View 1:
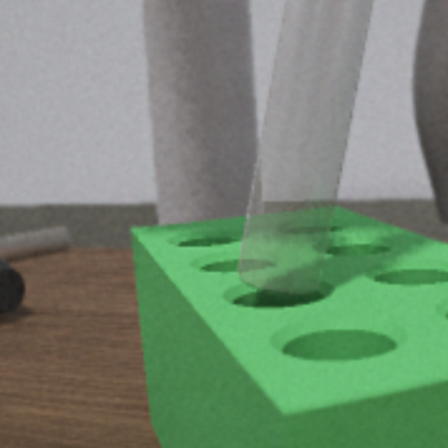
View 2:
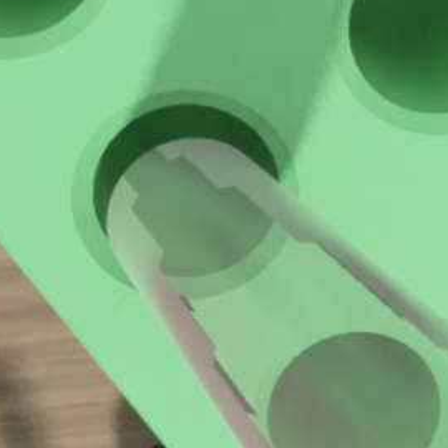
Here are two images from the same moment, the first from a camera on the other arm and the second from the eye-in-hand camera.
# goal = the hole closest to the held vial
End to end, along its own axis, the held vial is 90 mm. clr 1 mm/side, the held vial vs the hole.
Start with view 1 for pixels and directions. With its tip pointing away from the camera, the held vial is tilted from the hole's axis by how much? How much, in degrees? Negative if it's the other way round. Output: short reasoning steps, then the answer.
If it were straight, the held vial would be seen about 75° from end-on
It's seen about 74° from end-on
Its tail end leans 75 - 74 = 1° nearer to the camera, so its tip points further from the camera
=> +1
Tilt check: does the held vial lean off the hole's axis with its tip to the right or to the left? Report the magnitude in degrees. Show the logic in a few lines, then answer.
Tip at (277, 284)
30 mm back along its center line: (309, 111)
If it were straight, that would be at (267, 108)
The difference has a component of 41.5 px to the right
At about 6.06 px/mm, that's 41.5 / 6.06 = 6.8 mm
Its tail end leans asin(6.8 / 30) = 13° that way, so its tip points to the left
=> left, 13°
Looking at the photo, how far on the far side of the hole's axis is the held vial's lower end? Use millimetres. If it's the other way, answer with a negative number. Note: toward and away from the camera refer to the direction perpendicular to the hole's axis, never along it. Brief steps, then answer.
View 1: tip at (277, 284), hole at (278, 291)
View 2: tip at (189, 214), hole at (187, 196)
Let g be the gap along the axis, d the offset away from view 1's camera, and s the offset to the right in view 1
s ≈ -0.2 mm
In view 1 it looks 1.2 mm out along the axis: 0.96 g + 0.27 d = 1.2
In view 2 it looks 1.6 mm out along the axis: 0.27 g - 0.88 d - 0.39 s = 1.6
Solving: g = 1.6 mm, d = -1.2 mm
=> -1.2
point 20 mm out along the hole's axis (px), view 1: (272, 177)
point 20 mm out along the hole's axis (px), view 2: (178, 264)
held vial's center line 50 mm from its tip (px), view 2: (352, 394)
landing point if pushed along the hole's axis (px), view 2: (189, 209)
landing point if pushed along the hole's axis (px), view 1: (277, 293)
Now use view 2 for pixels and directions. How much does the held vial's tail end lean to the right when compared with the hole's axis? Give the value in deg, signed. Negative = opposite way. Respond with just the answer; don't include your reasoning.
+13
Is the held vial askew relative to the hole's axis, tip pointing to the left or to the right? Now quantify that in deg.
left, 13°
